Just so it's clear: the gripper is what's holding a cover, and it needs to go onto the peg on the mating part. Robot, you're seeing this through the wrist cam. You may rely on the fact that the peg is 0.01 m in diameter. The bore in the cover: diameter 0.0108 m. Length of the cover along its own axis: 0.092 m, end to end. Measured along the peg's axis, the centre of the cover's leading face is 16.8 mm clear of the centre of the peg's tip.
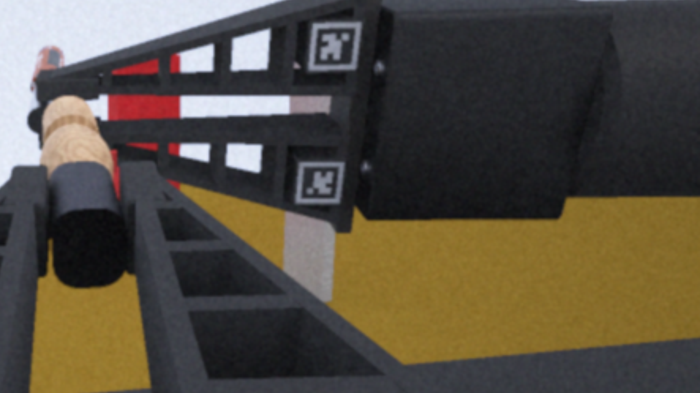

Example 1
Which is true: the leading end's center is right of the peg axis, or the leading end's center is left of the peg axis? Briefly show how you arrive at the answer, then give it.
Leading end at (68, 121), peg at (40, 120)
Gap along the axis ≈ 16.8 mm
Pushed straight on, it lands at (69, 107)
Its miss has a component of 26.8 px right
Scale that way ≈ 2.89 px/mm
Offset = 26.8 / 2.89 = 9.3 mm
So: Right

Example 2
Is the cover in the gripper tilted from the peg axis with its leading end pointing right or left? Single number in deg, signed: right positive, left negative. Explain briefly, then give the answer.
Leading end at (68, 121)
50 mm back along its center line: (77, 175)
If it were straight, that would be at (66, 176)
The difference has a component of 10.5 px right
At about 3.89 px/mm, that's 10.5 / 3.89 = 2.7 mm
Its tail end leans asin(2.7 / 50) = 3° that way, so its leading end points left
So: -3

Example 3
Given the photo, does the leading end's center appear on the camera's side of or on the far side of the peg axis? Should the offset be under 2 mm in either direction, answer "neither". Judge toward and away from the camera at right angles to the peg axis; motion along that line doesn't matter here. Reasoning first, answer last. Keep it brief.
Leading end at (68, 121), peg at (40, 120)
Gap along the axis ≈ 16.8 mm
Pushed straight on, it lands at (69, 107)
Its miss has a component of 16.4 px towards the camera
Scale that way ≈ 2.79 px/mm
Offset = 16.4 / 2.79 = 5.9 mm
So: Camera's side

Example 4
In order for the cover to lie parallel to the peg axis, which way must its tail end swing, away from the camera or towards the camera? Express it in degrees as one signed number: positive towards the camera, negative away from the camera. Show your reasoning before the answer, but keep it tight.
If it were straight, the cover would be seen about 16° from end-on
It's seen about 16° from end-on
Its tail end leans 16 - 16 = 0°
So: 0

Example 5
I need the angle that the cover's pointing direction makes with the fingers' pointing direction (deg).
3
